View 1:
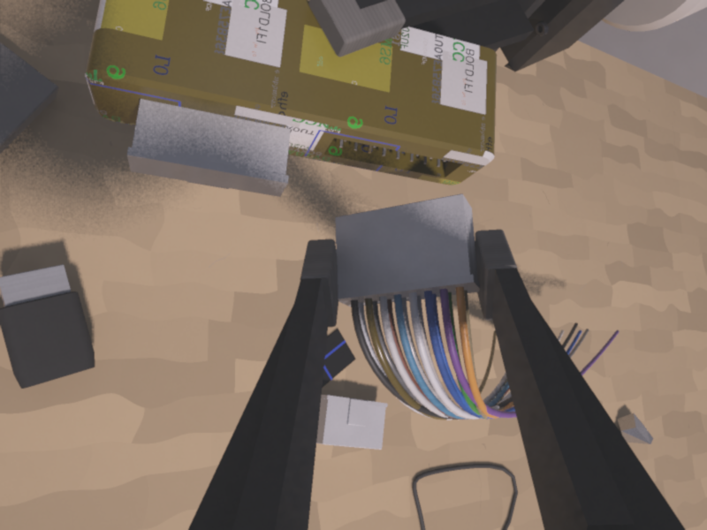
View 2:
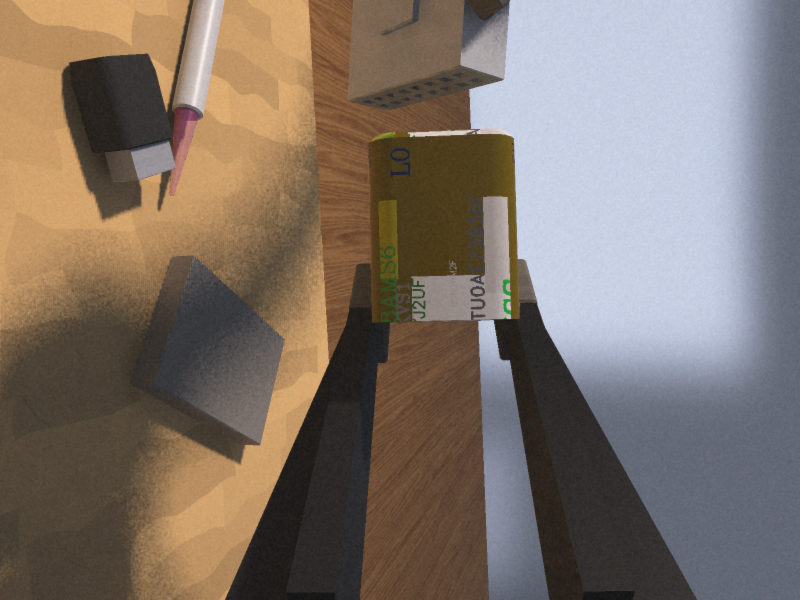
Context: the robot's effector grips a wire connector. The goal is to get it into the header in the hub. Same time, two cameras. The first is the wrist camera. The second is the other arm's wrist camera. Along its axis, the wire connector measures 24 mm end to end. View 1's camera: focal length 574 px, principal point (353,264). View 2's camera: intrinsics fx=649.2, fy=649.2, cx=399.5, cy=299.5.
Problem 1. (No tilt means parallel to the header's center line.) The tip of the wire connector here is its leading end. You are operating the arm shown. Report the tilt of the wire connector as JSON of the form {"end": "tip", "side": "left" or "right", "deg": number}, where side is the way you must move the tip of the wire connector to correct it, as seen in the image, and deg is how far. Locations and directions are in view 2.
{"end": "tip", "side": "right", "deg": 5}

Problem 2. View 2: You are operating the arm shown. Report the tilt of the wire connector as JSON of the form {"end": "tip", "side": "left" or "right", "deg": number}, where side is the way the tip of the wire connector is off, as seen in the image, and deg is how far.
{"end": "tip", "side": "left", "deg": 5}

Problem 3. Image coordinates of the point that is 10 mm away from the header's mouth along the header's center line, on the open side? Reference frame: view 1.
(390,192)

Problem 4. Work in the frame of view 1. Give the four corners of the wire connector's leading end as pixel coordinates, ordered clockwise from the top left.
(335,216), (462,193), (471,207), (350,228)

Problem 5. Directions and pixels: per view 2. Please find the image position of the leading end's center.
(418,92)

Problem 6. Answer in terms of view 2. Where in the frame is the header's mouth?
(435,165)

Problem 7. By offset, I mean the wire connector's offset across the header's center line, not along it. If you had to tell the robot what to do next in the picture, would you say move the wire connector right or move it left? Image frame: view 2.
I'd say move it right.

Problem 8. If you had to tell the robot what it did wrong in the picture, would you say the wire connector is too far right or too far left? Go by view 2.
I'd say it's too far left.

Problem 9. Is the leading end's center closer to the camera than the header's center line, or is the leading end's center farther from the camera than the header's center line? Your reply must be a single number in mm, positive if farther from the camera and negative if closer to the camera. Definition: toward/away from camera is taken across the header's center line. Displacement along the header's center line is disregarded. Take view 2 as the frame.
-4.9

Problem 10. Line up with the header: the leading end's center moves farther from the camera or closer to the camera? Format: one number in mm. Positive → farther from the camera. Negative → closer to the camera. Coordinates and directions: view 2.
4.9

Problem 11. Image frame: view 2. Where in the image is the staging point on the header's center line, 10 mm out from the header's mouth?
(433,118)

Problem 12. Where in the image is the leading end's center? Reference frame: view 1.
(402,211)

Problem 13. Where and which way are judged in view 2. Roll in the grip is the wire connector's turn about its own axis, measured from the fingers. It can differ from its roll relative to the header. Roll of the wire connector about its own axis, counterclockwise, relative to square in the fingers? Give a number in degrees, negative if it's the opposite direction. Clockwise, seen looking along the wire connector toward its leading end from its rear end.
18

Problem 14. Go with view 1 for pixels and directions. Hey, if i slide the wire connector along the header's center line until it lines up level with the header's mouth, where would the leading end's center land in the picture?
(405,165)

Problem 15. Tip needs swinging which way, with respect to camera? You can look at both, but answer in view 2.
Toward the camera.

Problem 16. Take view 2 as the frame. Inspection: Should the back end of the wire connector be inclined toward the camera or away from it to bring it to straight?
The back end should be inclined 5° away from the camera.

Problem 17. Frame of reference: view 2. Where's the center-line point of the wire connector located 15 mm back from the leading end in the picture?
(423,15)

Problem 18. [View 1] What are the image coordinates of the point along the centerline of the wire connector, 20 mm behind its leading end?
(406,280)

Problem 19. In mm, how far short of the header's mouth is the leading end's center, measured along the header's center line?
13.8 mm

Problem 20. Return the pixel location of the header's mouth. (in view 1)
(393,159)

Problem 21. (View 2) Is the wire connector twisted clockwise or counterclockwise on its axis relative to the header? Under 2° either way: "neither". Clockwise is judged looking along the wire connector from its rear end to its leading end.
Counterclockwise

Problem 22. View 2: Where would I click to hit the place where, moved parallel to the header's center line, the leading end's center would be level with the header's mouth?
(420,160)

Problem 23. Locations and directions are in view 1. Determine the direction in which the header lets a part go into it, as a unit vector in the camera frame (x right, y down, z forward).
[0.08, -0.97, 0.22]

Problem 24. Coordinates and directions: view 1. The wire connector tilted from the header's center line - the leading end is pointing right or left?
Left

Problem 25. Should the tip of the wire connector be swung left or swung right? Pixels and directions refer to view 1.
It should be swung right.

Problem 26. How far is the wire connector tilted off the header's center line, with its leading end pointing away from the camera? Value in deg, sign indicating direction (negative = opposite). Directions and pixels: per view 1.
3

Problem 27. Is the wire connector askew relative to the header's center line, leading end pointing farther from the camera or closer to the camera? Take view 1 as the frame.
Farther
